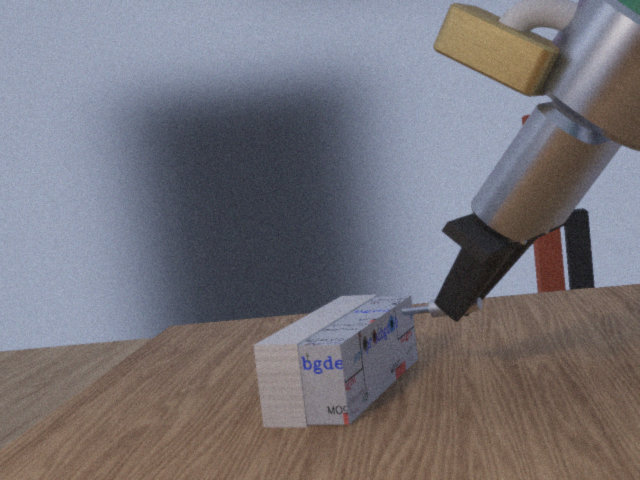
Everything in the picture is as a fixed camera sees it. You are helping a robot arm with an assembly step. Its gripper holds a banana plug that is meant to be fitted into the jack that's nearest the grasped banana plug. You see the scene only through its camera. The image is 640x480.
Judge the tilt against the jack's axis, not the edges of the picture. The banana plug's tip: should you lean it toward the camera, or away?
toward
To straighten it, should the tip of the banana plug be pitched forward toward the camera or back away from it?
The tip should be pitched forward toward the camera.
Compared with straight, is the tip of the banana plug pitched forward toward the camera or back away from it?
The tip is pitched back away from the camera.
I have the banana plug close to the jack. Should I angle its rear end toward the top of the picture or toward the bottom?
Bottom
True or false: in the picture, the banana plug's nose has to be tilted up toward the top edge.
True
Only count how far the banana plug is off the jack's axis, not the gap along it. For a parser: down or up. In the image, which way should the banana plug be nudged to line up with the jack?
down
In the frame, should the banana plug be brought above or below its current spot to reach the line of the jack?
Below
